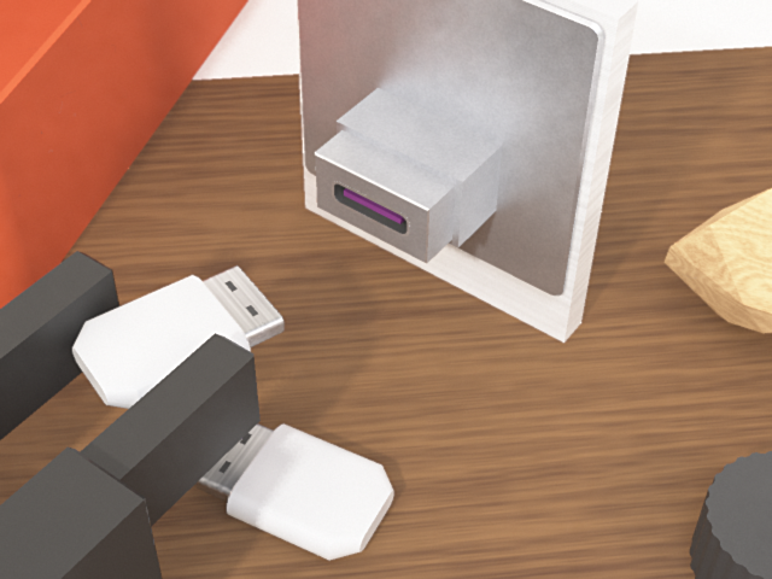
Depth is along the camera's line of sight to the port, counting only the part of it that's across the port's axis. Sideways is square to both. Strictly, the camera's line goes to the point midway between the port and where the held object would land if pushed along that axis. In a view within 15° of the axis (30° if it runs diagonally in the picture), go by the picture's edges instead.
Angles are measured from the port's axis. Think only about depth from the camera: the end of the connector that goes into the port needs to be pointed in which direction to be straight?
Away from the camera

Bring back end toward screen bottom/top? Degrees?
Toward screen bottom, 16°

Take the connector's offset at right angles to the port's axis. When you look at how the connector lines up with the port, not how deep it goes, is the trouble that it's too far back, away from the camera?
Yes

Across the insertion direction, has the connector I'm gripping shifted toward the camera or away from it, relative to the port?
It has shifted away from the camera.

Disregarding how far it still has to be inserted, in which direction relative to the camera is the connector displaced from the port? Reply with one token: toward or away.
away
